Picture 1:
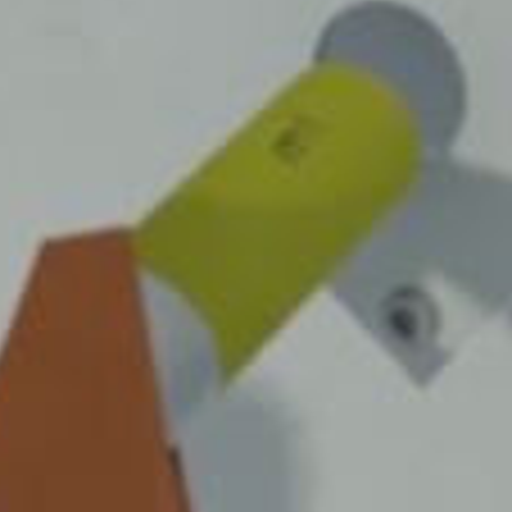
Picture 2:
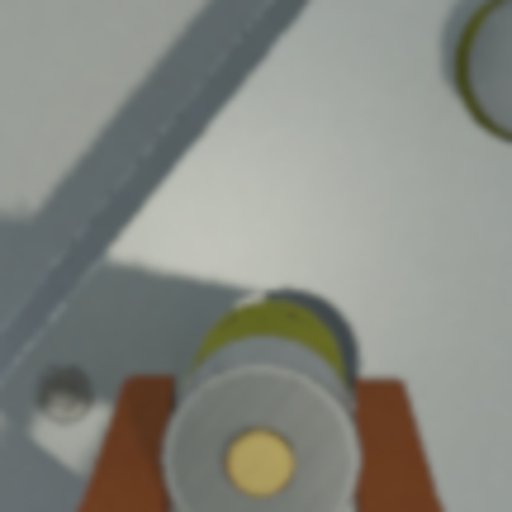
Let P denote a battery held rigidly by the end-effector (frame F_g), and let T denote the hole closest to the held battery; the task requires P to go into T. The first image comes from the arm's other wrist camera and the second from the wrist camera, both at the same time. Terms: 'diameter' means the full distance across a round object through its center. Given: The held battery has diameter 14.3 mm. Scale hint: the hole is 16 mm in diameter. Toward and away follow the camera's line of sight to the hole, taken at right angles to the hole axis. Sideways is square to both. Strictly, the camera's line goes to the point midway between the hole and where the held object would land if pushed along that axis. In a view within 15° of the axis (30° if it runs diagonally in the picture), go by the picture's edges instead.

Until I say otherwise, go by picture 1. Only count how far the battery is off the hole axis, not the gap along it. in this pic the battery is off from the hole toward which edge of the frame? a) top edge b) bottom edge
b
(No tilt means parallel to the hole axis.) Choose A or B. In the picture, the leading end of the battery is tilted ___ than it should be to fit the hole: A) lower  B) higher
B
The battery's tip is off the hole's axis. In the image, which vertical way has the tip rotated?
Up
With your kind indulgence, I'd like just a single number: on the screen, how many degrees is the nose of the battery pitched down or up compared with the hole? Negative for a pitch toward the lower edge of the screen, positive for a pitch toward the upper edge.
+9°
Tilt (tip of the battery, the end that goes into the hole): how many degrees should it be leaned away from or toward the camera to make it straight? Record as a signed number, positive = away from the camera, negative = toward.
6°
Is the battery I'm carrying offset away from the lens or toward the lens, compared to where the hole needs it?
It's offset away from the lens.
